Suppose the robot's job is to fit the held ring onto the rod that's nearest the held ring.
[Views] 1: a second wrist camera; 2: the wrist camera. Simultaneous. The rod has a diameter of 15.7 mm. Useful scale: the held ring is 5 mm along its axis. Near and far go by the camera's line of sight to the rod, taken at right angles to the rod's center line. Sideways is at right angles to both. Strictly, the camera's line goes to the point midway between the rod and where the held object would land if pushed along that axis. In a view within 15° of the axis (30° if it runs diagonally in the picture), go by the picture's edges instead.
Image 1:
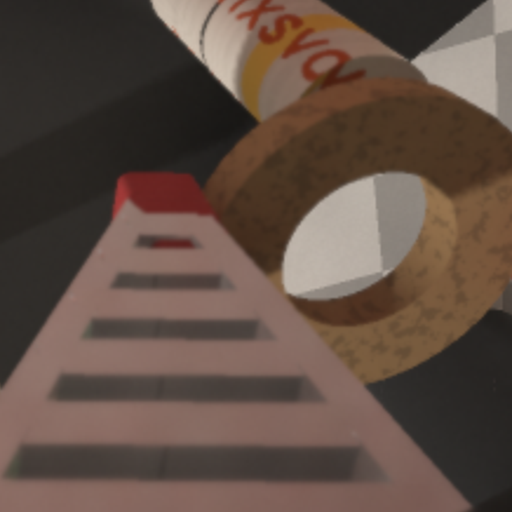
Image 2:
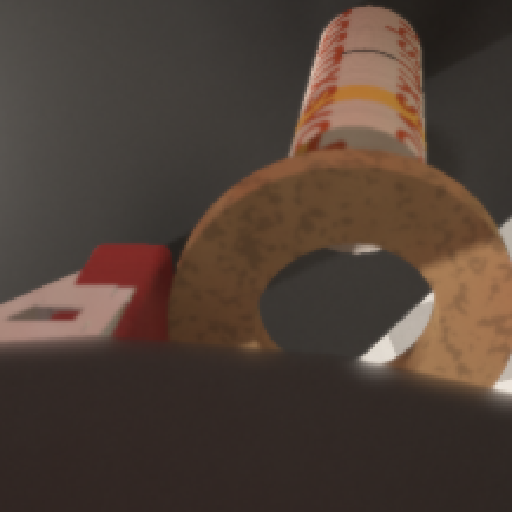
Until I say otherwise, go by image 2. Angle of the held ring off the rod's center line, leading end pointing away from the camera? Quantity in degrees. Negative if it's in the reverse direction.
2
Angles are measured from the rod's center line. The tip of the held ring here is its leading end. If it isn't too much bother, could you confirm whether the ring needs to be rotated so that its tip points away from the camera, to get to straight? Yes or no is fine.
No
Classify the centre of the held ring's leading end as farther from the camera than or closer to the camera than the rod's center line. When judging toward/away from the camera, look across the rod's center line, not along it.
farther
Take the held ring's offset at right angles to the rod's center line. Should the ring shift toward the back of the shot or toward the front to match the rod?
Toward the front
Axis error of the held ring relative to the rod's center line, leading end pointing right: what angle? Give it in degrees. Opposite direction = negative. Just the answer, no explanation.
-4
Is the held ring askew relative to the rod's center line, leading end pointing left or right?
left
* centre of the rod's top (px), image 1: (360, 120)
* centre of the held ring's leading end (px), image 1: (342, 227)
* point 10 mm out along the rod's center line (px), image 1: (419, 170)
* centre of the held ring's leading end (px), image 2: (347, 299)
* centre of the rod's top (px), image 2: (355, 191)
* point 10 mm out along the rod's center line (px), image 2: (349, 242)
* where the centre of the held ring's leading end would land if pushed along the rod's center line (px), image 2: (348, 283)
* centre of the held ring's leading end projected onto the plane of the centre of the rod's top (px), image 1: (327, 211)
